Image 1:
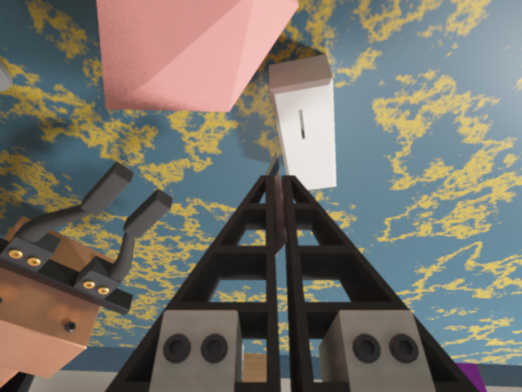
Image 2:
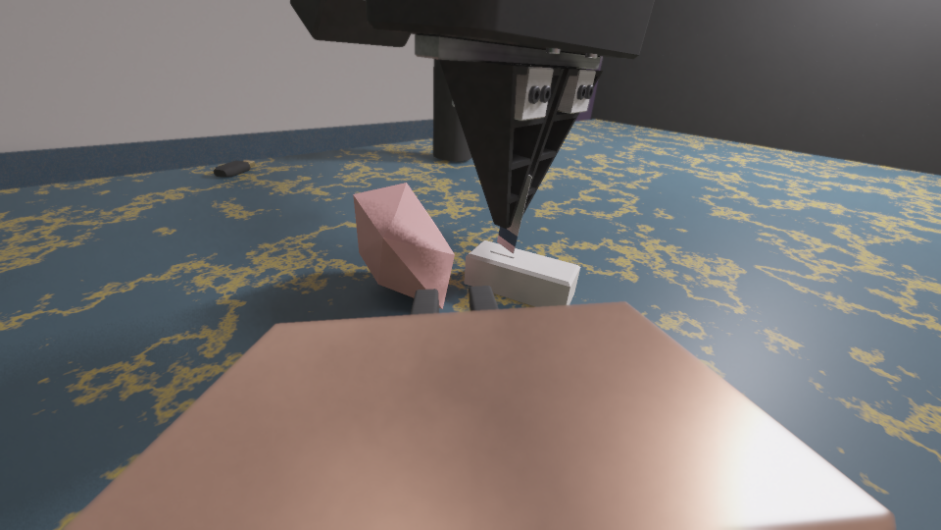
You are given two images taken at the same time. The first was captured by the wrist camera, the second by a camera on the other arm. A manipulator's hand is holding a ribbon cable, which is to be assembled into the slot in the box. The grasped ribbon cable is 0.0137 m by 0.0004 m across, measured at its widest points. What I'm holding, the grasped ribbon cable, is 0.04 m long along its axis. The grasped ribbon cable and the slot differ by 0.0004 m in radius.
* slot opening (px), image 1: [301, 124]
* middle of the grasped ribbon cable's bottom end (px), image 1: [271, 161]
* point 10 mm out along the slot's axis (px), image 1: [303, 140]
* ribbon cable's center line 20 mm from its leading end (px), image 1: [275, 201]
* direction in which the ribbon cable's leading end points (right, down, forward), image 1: [-0.05, -0.81, 0.59]
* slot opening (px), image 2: [501, 254]
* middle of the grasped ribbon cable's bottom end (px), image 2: [505, 247]
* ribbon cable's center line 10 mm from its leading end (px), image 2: [508, 230]
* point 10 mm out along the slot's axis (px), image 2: [503, 238]
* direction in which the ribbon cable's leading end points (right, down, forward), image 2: [-0.15, 0.86, 0.50]
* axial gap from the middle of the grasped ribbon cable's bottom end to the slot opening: 12 mm
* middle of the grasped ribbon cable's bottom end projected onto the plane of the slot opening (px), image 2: [502, 268]
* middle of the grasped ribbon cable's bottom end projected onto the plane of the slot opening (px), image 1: [271, 142]

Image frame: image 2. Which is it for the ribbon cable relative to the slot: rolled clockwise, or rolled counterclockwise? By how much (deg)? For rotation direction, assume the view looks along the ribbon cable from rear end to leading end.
29° clockwise

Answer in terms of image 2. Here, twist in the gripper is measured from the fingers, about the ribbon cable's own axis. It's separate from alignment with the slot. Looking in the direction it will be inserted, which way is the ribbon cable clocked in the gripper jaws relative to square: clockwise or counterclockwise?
Clockwise

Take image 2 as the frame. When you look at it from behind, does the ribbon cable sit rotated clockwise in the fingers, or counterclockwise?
clockwise

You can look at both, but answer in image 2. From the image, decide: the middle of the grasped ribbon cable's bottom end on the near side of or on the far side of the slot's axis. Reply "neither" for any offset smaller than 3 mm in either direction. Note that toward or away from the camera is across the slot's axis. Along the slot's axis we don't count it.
near side

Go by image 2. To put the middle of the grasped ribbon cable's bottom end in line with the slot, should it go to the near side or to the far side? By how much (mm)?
15 mm to the far side

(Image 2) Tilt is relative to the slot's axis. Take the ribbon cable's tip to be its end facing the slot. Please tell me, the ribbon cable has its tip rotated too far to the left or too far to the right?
Too far to the left.

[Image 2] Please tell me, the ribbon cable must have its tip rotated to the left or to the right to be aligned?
To the right.

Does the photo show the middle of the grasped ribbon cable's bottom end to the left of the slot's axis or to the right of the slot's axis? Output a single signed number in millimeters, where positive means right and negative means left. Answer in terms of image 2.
+2

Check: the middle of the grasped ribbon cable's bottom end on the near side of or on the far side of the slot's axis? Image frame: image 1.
far side

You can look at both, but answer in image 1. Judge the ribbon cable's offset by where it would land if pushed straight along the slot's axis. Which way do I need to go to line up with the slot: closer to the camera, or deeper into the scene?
Closer to the camera.

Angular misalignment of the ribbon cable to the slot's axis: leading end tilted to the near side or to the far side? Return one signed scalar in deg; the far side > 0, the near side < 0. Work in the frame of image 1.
-5

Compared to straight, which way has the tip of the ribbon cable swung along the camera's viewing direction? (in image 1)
Toward the camera
